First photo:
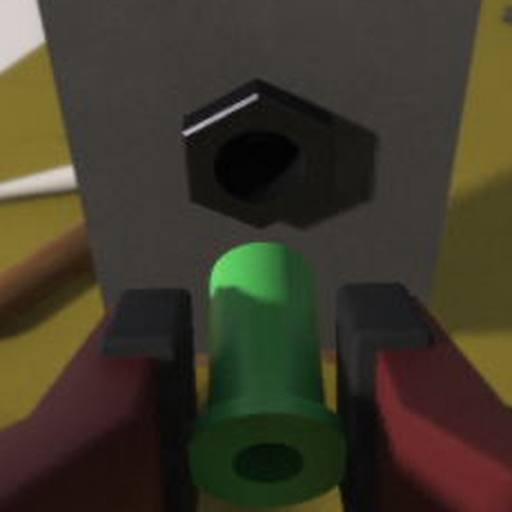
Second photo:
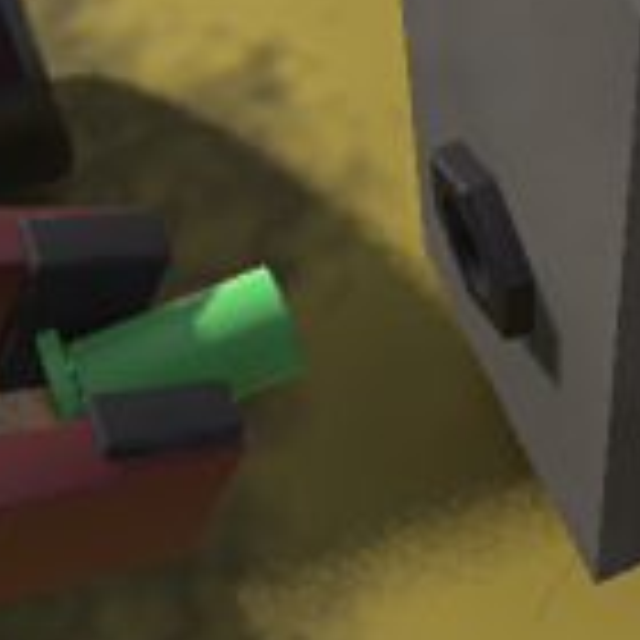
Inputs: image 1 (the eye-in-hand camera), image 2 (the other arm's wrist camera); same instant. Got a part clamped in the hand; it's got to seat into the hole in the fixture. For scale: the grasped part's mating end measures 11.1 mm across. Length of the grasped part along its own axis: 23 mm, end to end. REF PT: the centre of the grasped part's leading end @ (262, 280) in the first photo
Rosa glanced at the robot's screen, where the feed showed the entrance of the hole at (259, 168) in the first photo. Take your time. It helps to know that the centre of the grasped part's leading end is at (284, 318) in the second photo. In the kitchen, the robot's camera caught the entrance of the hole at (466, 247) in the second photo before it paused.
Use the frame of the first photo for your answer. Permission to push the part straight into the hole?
Yes. It's lined up and straight, so push it straight in.
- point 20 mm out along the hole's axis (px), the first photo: (262, 282)
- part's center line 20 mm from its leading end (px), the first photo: (267, 434)
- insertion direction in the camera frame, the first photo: [-0.03, -0.71, 0.70]
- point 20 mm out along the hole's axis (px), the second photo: (283, 319)
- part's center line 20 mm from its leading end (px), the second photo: (94, 395)
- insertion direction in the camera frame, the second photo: [0.91, -0.36, 0.20]
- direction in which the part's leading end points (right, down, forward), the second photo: [0.91, -0.36, 0.20]
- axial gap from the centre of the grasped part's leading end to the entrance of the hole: 19.9 mm
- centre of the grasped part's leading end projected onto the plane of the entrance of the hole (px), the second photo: (466, 246)
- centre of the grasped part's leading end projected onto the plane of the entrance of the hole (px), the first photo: (259, 167)
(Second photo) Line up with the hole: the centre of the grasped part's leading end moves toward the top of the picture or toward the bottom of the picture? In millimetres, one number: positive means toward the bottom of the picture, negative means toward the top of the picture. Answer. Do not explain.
0.1
